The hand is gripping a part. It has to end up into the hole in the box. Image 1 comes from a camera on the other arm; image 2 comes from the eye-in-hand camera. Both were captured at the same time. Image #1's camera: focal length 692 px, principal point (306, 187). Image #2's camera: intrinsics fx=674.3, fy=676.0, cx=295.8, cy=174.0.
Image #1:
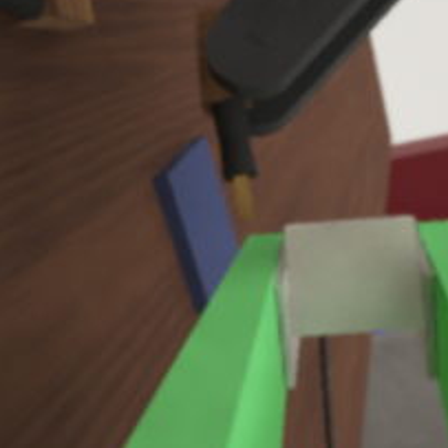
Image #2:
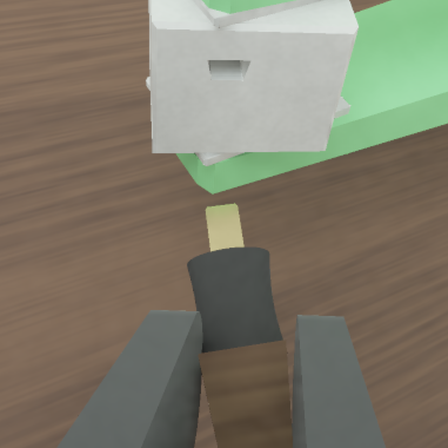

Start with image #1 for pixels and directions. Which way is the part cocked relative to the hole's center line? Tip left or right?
Right

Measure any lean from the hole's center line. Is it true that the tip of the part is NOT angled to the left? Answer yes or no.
yes

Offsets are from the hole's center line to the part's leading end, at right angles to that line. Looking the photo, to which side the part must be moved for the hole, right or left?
Right

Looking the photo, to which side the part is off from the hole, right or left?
Left

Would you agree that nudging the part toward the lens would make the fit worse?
No

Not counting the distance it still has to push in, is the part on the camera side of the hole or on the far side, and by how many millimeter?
On the far side, 0.7 mm.

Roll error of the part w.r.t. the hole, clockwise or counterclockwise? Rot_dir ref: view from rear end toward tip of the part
Counterclockwise

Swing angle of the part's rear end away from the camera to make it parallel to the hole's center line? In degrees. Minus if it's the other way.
+2

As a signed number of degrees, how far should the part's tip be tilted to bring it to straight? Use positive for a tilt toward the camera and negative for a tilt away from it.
+2°
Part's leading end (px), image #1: (247, 219)
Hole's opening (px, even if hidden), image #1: (372, 226)
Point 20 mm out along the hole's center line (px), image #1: (362, 107)
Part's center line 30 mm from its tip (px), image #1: (217, 45)
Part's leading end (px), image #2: (221, 209)
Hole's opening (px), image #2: (228, 70)
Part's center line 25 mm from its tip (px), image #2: (250, 411)
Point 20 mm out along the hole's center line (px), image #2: (250, 221)
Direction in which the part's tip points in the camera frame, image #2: [-0.18, -0.82, 0.54]
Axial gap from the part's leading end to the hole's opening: 2.7 mm
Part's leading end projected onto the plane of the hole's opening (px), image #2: (219, 193)
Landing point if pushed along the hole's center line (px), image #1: (248, 235)
